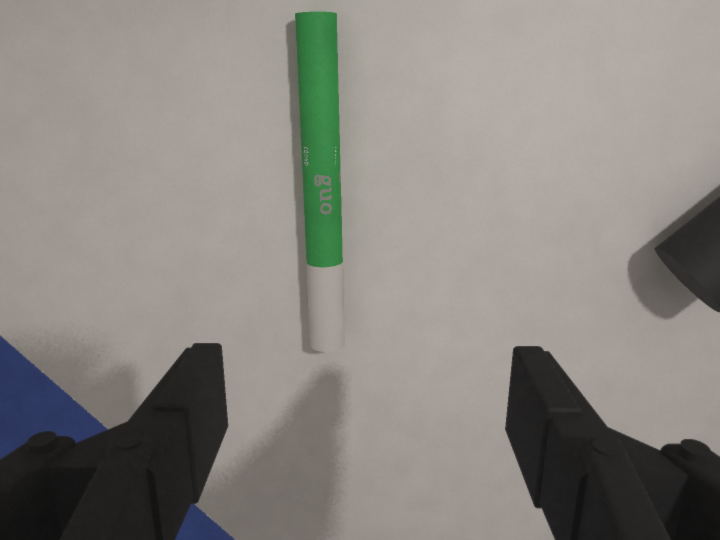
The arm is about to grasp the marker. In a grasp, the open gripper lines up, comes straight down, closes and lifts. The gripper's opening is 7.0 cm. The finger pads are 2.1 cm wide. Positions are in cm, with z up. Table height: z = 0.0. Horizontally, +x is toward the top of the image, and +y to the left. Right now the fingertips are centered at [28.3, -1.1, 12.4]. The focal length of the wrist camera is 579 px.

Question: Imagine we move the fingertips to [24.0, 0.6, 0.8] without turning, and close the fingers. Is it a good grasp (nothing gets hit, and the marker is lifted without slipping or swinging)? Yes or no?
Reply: Yes

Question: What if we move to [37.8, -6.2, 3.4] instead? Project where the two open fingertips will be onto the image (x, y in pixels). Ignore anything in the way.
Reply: [416, 4] and [623, 5]

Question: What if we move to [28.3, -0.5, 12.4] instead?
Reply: [202, 386] and [484, 389]

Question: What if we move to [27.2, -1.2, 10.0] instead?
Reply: [253, 378] and [492, 381]

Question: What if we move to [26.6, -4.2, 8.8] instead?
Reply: [354, 376] and [576, 378]

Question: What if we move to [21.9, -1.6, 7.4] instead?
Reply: [286, 471] and [478, 473]

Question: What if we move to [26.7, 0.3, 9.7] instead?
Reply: [206, 385] and [438, 387]

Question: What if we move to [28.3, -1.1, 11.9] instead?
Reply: [230, 376] and [504, 379]

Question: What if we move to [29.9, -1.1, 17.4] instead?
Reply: [143, 461] and [589, 467]
